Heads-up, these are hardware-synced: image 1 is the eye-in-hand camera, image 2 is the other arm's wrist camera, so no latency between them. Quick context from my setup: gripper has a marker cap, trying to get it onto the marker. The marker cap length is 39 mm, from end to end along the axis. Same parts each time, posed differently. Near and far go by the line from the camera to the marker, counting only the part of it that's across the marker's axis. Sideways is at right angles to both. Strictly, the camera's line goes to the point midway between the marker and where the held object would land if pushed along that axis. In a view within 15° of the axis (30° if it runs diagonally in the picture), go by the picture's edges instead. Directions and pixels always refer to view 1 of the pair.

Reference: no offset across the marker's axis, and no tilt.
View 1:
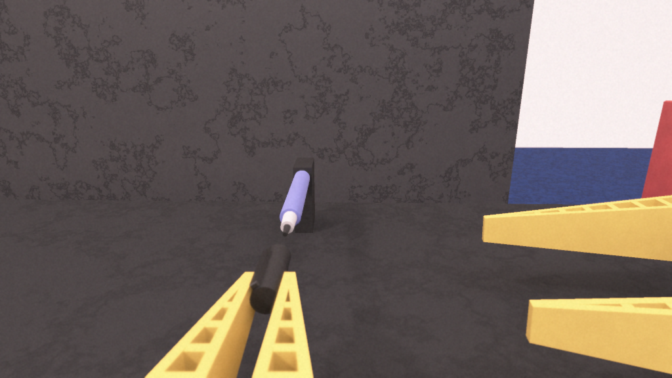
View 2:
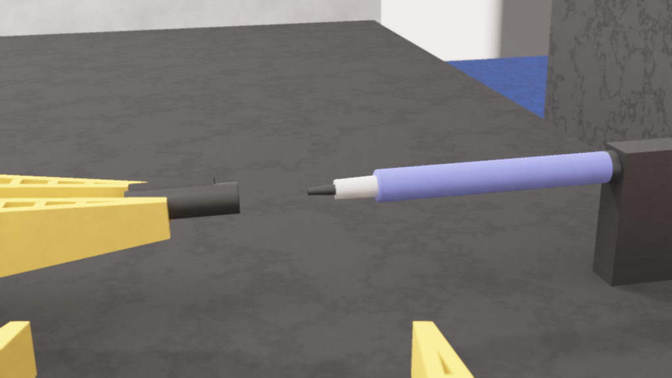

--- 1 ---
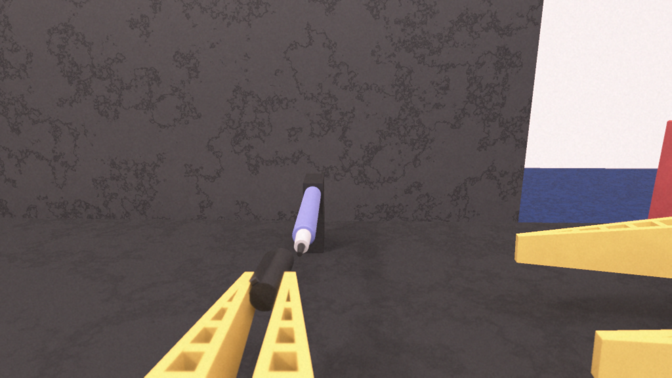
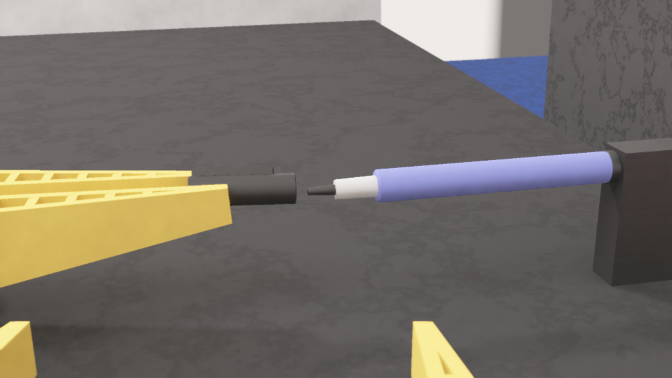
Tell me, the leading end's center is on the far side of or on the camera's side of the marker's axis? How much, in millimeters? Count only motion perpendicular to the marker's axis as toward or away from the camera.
far side, 3.2 mm

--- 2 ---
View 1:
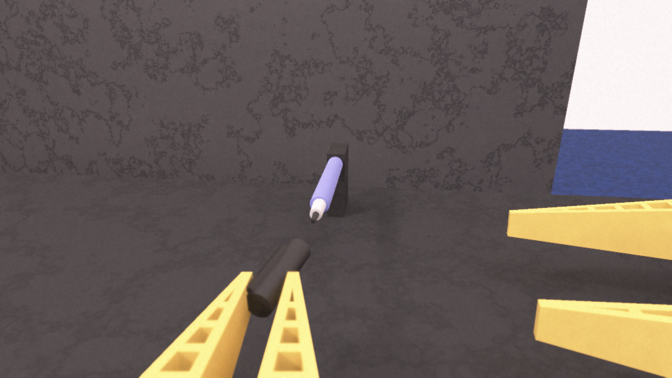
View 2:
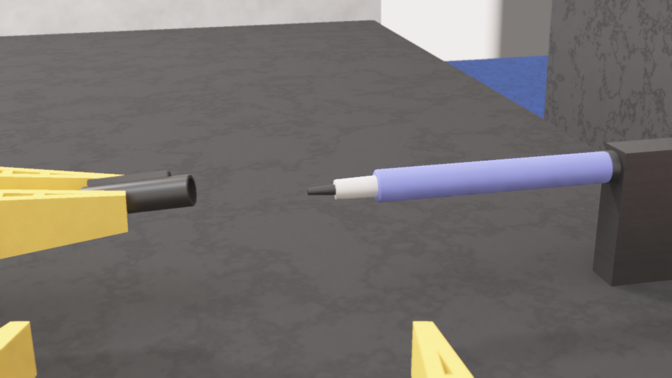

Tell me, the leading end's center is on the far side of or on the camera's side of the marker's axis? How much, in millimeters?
camera's side, 4.2 mm

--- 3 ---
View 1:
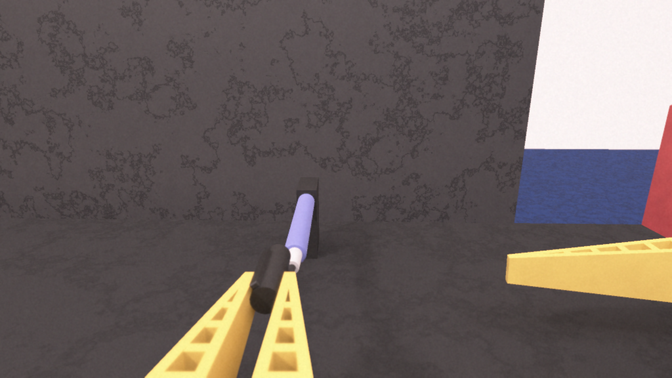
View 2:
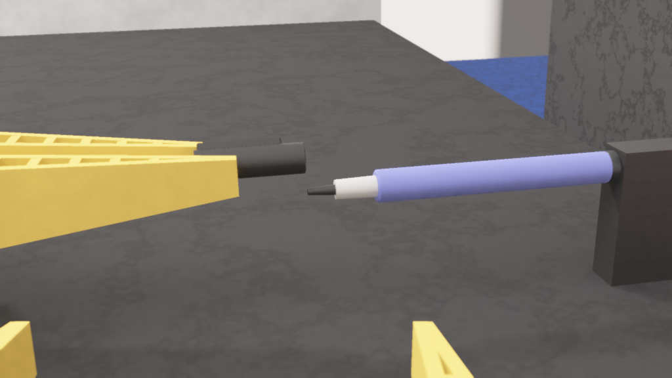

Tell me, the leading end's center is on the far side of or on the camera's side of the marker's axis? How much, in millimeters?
camera's side, 10.0 mm
